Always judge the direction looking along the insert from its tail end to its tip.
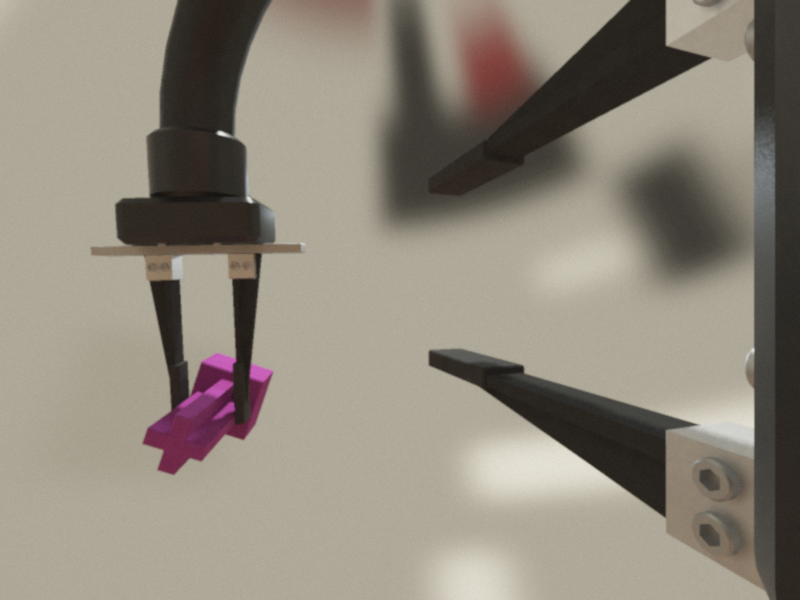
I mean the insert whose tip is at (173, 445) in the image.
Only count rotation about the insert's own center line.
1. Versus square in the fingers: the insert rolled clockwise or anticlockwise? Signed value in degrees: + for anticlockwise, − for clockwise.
20

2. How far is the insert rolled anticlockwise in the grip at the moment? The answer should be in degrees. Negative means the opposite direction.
20
